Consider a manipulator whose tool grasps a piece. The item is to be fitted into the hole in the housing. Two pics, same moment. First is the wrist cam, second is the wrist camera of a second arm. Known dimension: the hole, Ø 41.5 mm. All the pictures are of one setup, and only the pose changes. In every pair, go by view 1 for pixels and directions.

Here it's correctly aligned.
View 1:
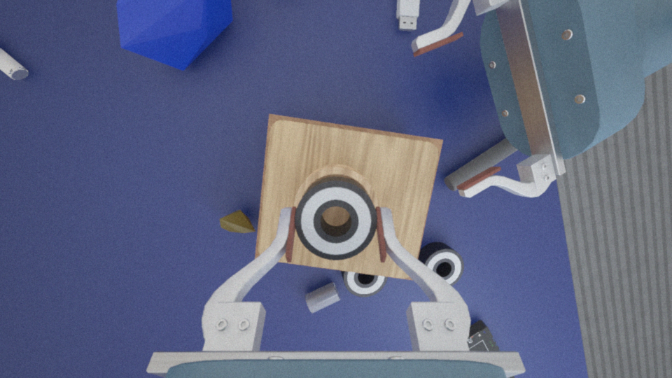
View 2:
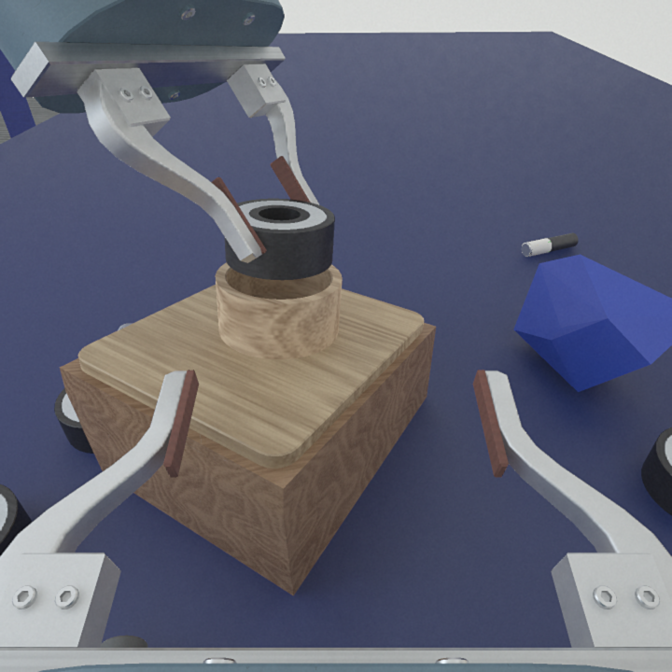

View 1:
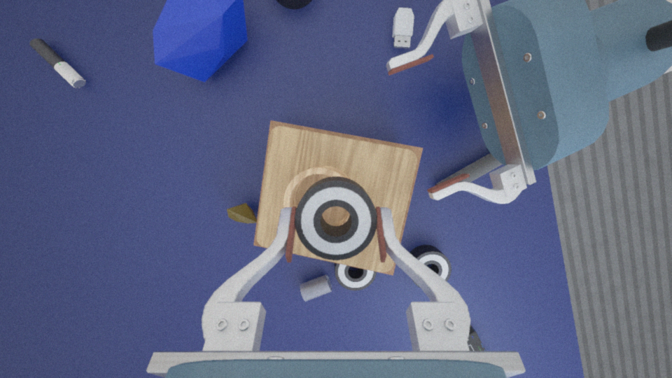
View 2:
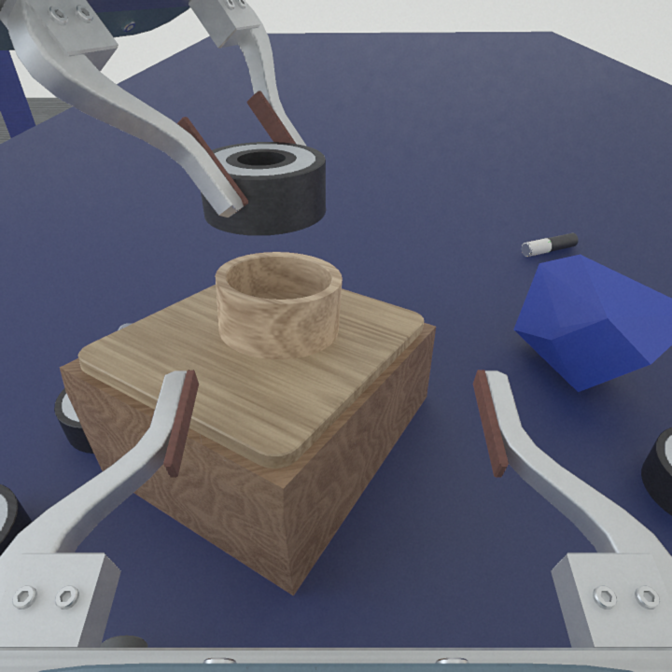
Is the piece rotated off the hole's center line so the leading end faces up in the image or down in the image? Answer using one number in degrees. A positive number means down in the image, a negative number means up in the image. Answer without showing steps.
-1

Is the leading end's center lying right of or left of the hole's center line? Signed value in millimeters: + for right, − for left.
14

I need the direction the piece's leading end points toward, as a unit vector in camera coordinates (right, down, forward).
[0.00, -0.17, 0.99]

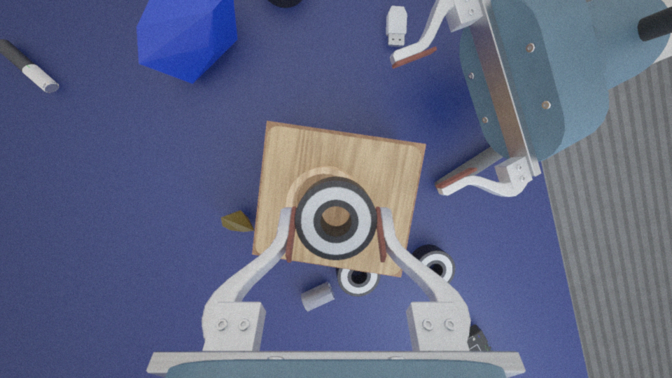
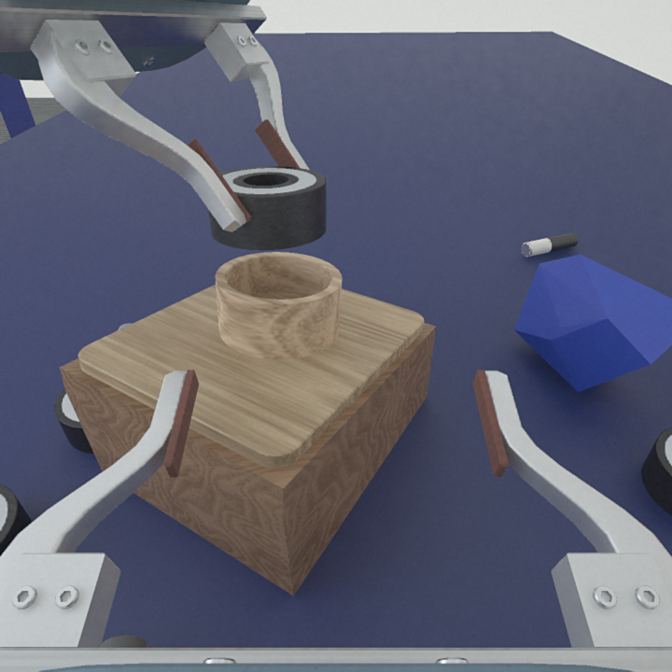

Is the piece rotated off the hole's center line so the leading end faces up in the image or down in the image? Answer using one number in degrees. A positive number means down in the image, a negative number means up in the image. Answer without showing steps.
-3

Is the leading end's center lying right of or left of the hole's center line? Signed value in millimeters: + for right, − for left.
8

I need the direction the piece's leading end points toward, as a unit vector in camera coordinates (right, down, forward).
[0.00, -0.17, 0.99]

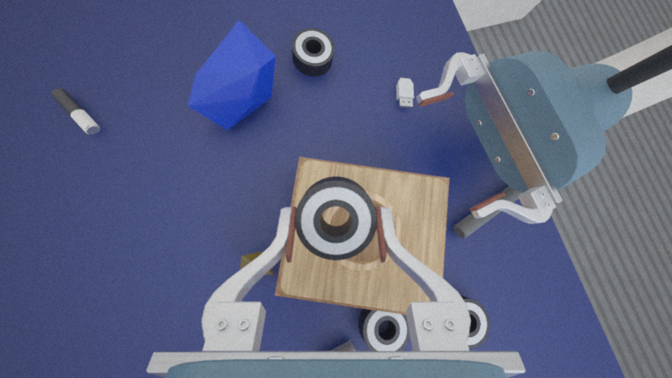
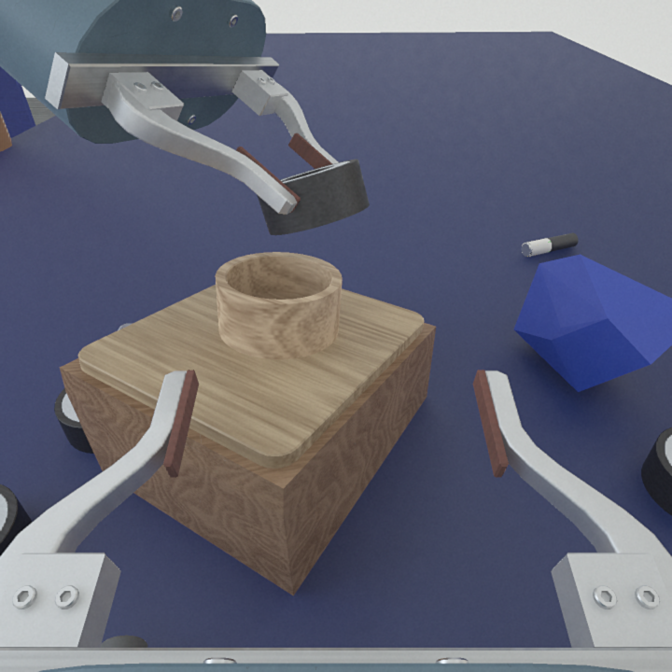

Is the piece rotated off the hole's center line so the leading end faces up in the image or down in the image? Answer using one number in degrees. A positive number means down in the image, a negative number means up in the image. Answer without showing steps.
-21

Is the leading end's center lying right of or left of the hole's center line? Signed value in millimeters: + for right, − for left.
-17

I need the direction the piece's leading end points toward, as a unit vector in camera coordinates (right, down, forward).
[0.00, -0.17, 0.99]

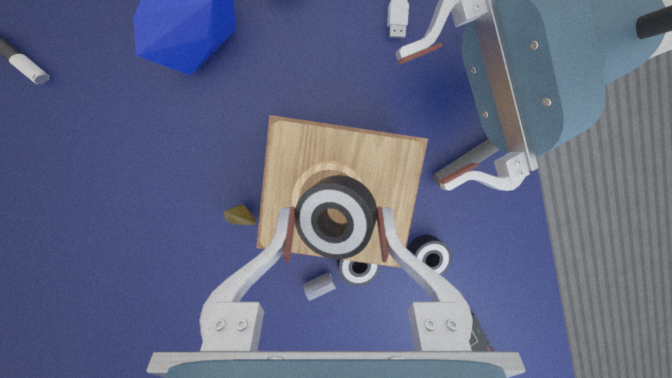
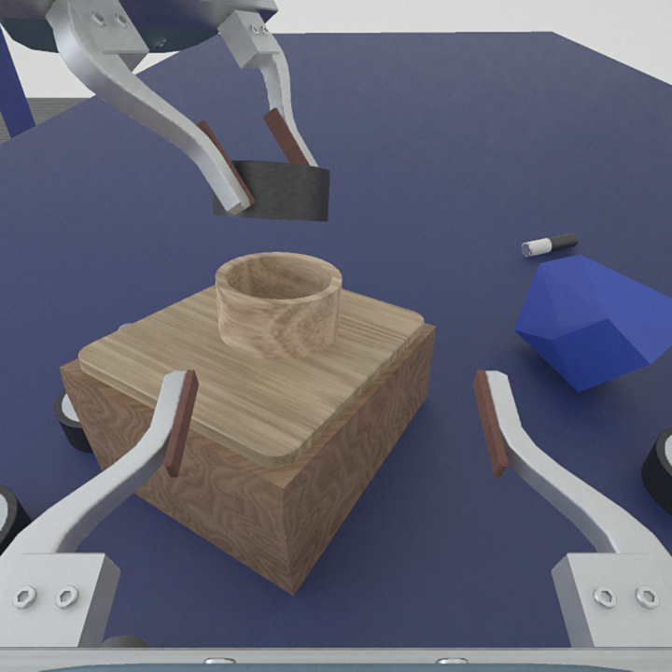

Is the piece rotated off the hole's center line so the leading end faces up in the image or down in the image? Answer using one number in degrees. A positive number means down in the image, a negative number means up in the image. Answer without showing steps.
-7

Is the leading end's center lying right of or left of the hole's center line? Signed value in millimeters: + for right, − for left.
7

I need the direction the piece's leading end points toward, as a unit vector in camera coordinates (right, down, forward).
[0.27, -0.28, 0.92]
